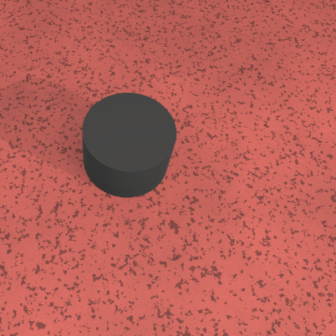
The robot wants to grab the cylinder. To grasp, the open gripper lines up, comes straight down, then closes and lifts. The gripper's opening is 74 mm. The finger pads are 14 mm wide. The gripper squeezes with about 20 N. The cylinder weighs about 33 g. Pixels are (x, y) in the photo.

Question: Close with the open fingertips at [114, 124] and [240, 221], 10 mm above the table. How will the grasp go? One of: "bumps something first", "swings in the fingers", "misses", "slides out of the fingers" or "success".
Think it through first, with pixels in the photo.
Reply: Way in: a finger hits the cylinder at [105, 114].
Answer: bumps something first
